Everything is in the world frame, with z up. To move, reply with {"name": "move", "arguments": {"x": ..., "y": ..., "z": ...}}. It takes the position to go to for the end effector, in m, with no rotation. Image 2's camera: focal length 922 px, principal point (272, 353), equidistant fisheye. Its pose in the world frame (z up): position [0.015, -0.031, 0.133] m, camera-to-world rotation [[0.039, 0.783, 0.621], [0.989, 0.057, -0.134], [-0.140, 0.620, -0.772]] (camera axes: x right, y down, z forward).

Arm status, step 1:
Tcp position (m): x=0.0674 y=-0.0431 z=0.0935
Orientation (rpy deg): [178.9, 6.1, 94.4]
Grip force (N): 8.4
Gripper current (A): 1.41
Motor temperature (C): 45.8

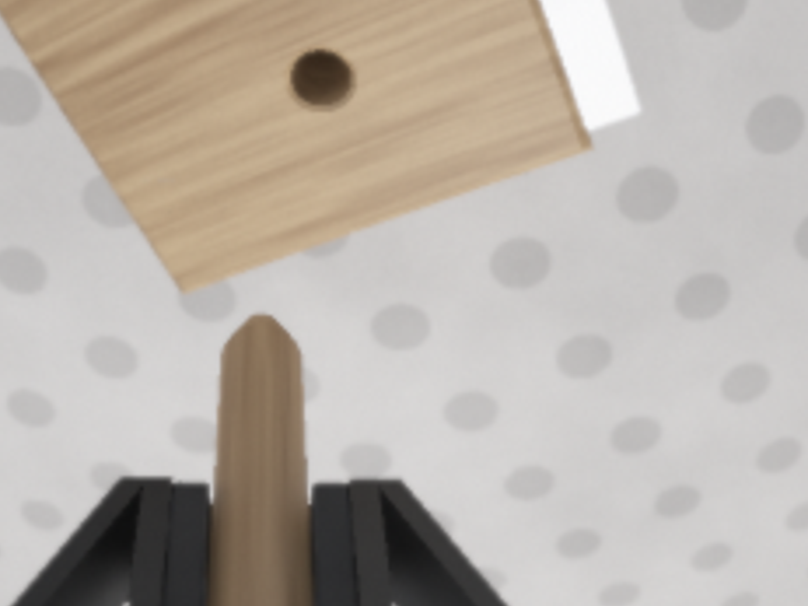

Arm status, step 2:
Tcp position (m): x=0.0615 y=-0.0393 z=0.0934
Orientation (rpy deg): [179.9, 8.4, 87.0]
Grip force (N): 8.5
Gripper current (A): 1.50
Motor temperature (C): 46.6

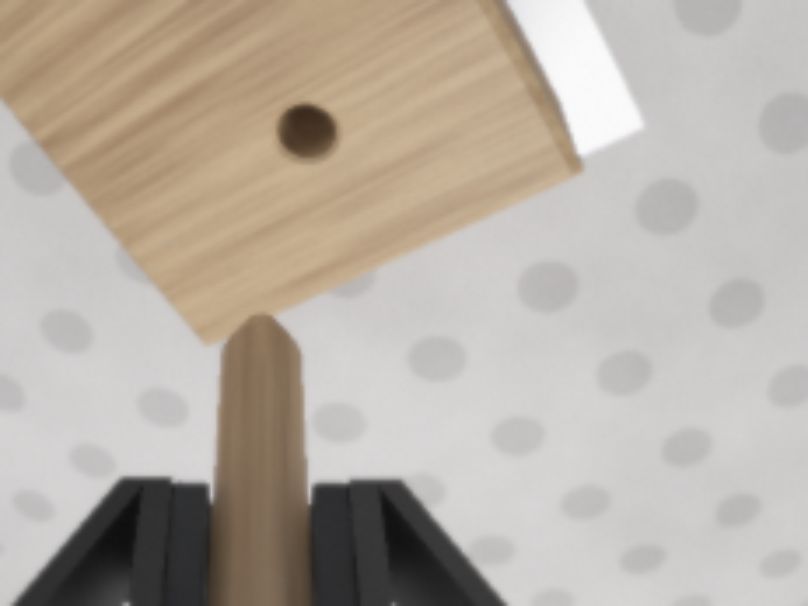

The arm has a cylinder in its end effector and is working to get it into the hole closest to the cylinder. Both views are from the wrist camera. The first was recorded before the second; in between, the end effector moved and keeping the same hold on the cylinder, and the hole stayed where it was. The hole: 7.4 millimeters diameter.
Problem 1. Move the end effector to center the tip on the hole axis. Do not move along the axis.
{"name": "move", "arguments": {"x": 0.0633, "y": -0.0403, "z": 0.0934}}

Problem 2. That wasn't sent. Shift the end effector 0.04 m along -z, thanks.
{"name": "move", "arguments": {"x": 0.0615, "y": -0.0393, "z": 0.0534}}
